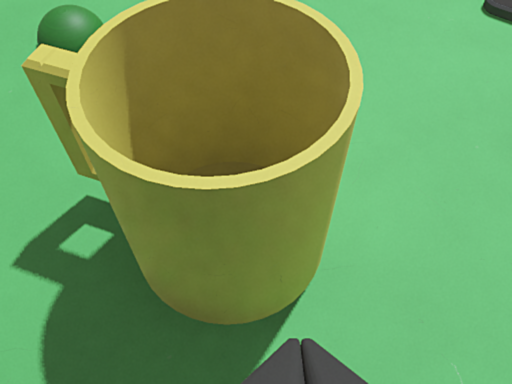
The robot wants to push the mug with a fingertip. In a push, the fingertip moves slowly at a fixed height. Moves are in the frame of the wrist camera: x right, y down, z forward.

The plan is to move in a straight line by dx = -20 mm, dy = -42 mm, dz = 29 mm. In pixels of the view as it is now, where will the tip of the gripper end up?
(228, 190)

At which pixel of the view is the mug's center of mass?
(211, 177)

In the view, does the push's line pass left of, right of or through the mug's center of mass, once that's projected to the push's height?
Through it

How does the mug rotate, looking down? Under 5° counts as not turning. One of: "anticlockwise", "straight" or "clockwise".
straight

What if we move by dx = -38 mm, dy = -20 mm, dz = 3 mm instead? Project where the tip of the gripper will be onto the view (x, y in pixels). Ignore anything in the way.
(152, 274)
